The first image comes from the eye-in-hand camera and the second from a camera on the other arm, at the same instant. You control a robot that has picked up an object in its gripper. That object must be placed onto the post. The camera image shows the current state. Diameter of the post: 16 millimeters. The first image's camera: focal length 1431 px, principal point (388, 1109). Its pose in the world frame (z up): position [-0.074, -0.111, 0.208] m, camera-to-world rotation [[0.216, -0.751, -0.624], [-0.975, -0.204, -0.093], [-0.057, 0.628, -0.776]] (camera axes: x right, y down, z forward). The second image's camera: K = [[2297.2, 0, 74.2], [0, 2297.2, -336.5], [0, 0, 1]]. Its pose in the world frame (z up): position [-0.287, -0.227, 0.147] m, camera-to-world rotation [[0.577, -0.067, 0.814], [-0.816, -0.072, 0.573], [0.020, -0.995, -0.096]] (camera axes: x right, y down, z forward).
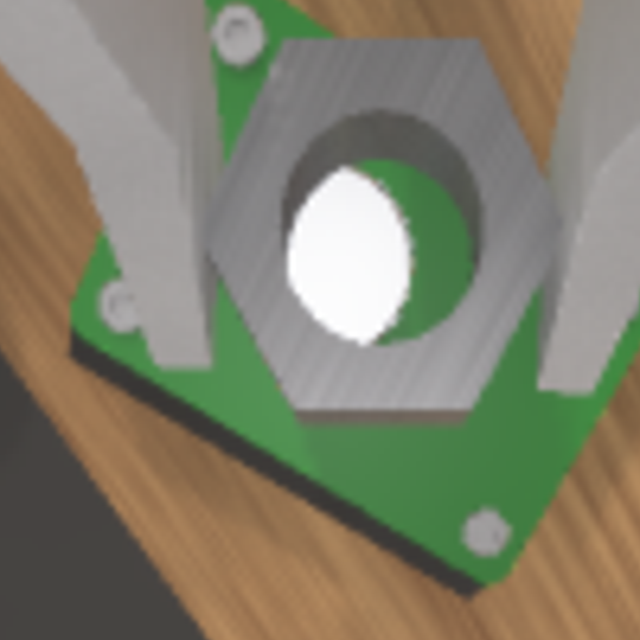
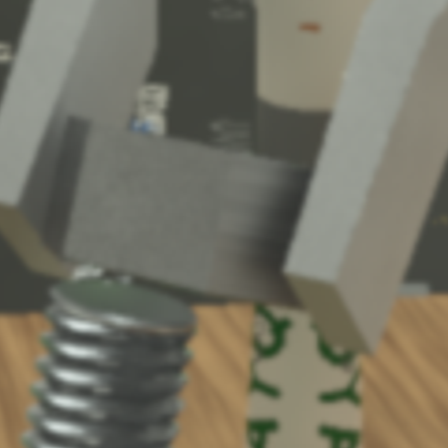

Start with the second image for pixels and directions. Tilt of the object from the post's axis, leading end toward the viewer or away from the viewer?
Toward
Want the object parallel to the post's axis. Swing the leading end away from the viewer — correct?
Yes
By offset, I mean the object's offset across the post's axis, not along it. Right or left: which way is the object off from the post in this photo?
It's off to the right.
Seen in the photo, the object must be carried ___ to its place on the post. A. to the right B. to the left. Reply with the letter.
B
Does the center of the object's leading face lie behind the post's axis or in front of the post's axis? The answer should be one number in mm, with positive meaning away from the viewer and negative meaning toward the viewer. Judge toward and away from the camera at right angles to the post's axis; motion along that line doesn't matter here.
-1.9
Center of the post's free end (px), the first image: (327, 262)
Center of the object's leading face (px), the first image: (380, 267)
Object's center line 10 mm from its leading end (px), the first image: (381, 240)
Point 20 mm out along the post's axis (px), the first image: (329, 252)
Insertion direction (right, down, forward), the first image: [-0.05, -0.48, 0.88]
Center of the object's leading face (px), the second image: (172, 278)
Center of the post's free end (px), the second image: (124, 300)
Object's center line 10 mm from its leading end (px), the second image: (192, 179)
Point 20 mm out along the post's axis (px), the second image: (160, 106)
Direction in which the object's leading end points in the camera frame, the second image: [-0.21, 0.96, -0.19]
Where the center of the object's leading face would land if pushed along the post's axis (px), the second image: (166, 313)
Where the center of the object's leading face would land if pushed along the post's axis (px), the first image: (378, 268)
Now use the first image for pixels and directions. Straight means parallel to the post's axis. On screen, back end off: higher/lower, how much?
Higher, 9°
